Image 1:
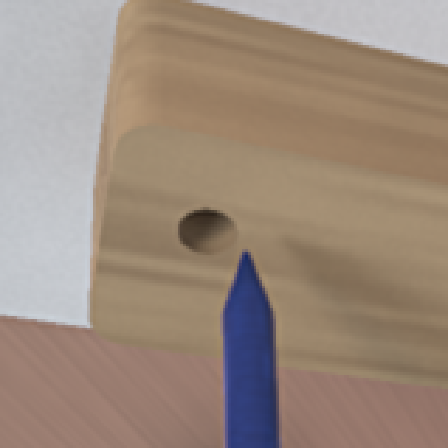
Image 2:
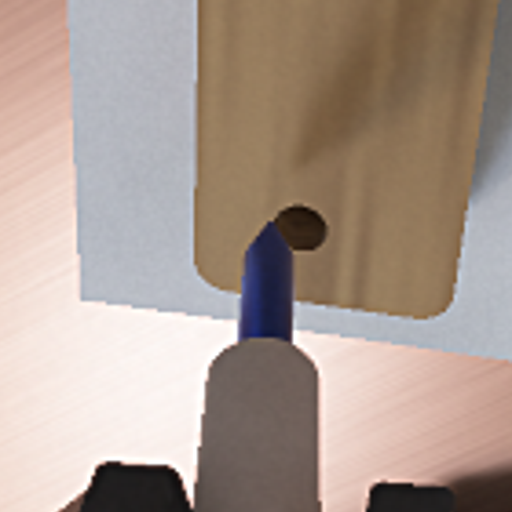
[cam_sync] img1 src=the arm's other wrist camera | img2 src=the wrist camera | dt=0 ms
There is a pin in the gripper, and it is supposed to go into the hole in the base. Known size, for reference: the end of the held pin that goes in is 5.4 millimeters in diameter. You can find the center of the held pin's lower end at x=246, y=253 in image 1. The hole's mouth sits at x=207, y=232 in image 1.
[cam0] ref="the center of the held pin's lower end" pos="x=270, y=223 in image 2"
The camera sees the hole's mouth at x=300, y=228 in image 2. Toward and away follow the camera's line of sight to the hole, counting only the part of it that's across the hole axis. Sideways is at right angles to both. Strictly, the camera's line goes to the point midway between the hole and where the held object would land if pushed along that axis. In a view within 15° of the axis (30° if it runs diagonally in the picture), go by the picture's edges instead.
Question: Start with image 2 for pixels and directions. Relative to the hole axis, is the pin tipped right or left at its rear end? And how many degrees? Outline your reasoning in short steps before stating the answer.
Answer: Tip at x=270, y=223
30 mm back along its center line: x=263, y=380
If it were straight, that would be at x=209, y=380
The difference has a component of 50.4 px right
At about 10.86 px/mm, that's 50.4 / 10.86 = 4.6 mm
Its rear end leans asin(4.6 / 30) = 9° that way, so its tip points left
Final answer: right, 9°
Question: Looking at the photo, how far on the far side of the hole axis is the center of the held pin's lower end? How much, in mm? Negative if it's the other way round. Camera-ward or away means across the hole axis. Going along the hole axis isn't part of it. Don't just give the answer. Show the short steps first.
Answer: Image 2: tip at x=270, y=223, hole at x=300, y=228
Image 1: tip at x=246, y=253, hole at x=207, y=232
Let g be the gap along the axis, d the offset away from image 2's camera, and s the offset to the right in image 2
s ≈ -3.3 mm
In image 2 it looks 0.5 mm out along the axis: 0.53 g + 0.85 d + 0.02 s = 0.5
In image 1 it looks 2.1 mm out along the axis: 0.65 g - 0.33 d + 0.68 s = 2.1
Solving: g = 5.3 mm, d = -2.7 mm
Final answer: -2.7
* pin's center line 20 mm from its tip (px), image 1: x=252, y=414
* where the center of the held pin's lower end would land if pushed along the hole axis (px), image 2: x=279, y=200
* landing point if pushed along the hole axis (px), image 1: x=244, y=219
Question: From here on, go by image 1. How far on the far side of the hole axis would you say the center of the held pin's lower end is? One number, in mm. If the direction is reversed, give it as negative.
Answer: -1.8
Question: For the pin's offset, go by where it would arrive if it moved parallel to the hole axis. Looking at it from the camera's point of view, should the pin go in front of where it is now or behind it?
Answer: behind
